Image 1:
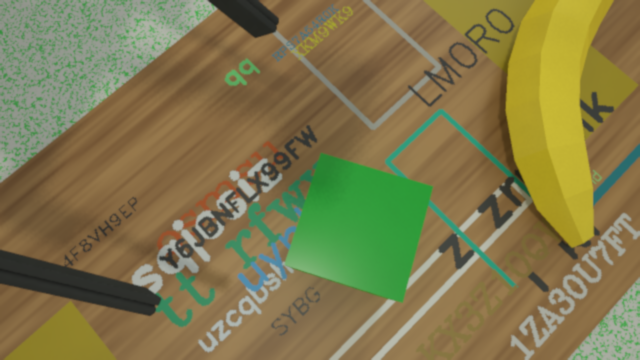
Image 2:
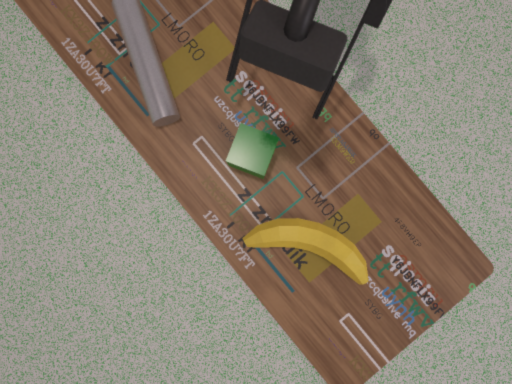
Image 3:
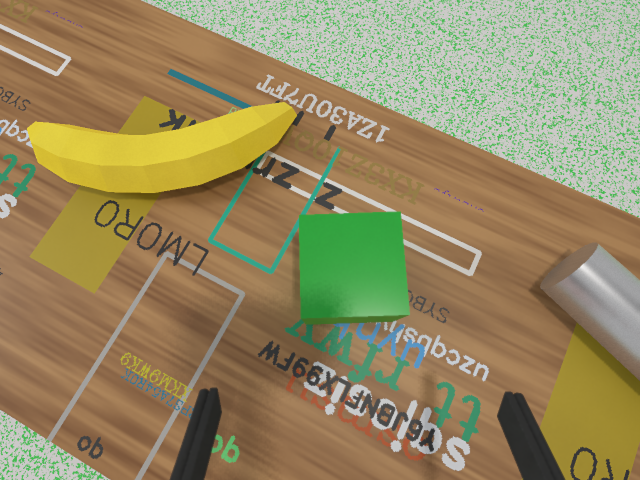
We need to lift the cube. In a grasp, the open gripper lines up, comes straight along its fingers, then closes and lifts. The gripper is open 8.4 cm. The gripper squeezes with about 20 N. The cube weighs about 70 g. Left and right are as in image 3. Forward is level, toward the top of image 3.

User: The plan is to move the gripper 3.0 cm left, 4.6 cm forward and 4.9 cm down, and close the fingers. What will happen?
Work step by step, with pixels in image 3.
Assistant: Open fingertips: [188, 277] and [375, 278]
Their height above the table: 2.3 cm
Way in: a finger hits the cube at [383, 314].
Answer: A finger hits the cube on the way in.
